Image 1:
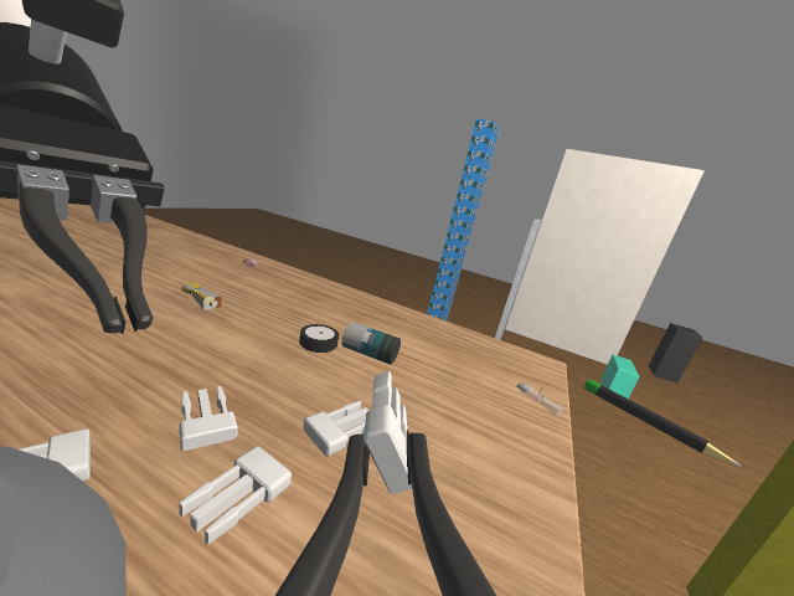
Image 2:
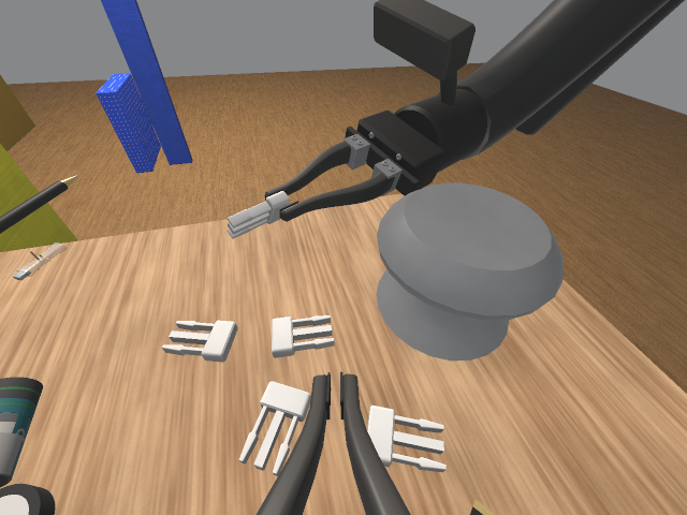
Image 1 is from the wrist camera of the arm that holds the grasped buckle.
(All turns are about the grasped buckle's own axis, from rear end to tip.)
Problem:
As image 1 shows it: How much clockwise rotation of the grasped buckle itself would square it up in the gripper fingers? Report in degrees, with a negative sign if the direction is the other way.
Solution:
19

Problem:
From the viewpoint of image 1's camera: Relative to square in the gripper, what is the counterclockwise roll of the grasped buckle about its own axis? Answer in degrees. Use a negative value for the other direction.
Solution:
19
